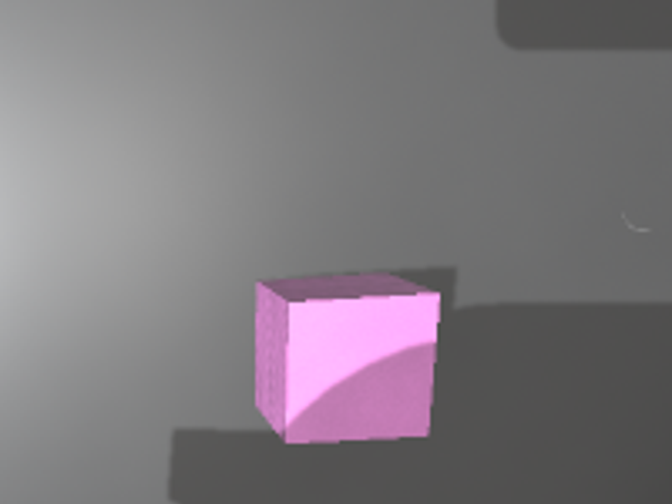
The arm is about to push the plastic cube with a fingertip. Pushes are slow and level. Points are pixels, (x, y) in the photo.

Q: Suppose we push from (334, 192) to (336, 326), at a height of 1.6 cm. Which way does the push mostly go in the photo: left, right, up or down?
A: down

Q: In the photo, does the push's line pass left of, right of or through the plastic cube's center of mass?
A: Through it

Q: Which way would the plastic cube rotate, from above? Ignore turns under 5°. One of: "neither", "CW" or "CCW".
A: neither
